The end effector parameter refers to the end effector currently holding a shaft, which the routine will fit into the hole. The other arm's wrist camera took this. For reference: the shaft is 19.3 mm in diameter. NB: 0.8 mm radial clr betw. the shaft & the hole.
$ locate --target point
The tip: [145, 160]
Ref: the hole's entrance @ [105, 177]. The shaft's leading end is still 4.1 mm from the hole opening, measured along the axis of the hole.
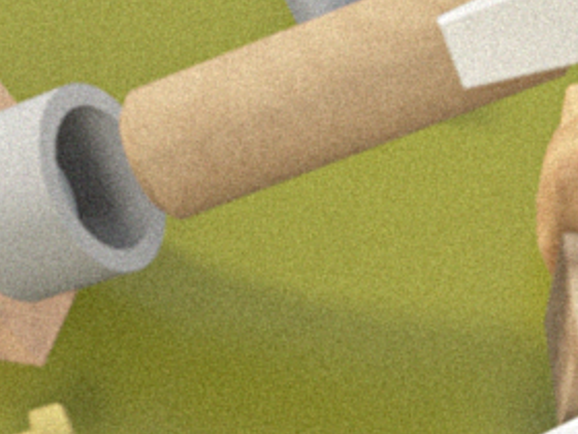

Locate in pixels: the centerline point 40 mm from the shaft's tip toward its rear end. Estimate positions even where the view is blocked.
[411, 57]
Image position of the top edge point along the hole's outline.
[78, 105]
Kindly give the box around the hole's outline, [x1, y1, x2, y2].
[54, 104, 152, 249]
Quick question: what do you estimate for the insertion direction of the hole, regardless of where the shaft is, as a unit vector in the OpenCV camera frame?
[-0.88, 0.27, 0.38]
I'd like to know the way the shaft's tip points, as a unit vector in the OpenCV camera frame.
[-0.93, 0.34, 0.13]
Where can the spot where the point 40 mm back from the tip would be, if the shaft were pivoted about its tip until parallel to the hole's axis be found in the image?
[397, 69]
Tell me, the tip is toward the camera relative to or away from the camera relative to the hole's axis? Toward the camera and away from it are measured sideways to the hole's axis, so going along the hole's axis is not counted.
away
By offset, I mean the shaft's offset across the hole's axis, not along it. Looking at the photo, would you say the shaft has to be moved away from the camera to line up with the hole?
No
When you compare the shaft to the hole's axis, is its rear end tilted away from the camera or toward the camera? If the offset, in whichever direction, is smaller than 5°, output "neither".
away
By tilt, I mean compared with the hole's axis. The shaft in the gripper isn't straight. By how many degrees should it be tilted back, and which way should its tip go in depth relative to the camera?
15°, tip away from the camera
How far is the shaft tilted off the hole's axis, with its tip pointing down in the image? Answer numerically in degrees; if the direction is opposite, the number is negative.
1
